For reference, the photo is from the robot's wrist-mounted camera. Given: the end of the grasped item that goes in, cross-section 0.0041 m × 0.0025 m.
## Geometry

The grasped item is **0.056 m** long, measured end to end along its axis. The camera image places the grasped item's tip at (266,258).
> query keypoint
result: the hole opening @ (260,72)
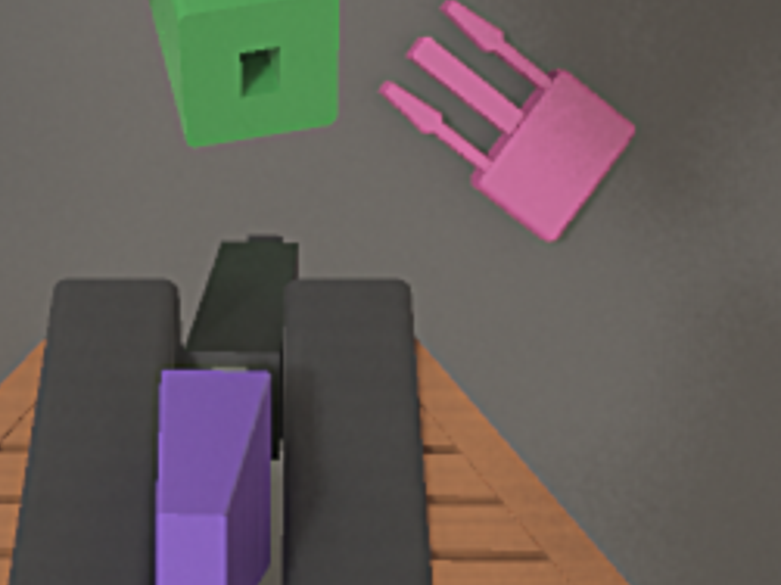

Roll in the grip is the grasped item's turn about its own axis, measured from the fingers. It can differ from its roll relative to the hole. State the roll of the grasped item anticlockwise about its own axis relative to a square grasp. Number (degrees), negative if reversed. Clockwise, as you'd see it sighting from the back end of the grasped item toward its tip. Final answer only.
-0.7

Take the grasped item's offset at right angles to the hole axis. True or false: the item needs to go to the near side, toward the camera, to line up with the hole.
True

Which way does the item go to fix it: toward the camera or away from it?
Toward the camera, 6.8 mm.

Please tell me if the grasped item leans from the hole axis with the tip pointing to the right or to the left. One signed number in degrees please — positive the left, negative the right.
-6.5

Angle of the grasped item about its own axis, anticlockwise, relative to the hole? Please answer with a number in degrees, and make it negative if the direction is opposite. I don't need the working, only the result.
-4.1

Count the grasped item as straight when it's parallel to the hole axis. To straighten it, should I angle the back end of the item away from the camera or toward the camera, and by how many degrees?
Away from the camera, 37.0 degrees

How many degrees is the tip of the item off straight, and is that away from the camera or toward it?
37.0°, away from the camera
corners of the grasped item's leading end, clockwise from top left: (254,239), (278,239), (277,277), (254,276)
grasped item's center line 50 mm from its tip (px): (203,523)
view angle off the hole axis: 43.8 degrees
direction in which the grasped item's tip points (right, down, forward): [0.07, -0.20, 0.98]
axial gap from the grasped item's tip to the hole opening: 12.4 mm
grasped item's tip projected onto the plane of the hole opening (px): (232,144)
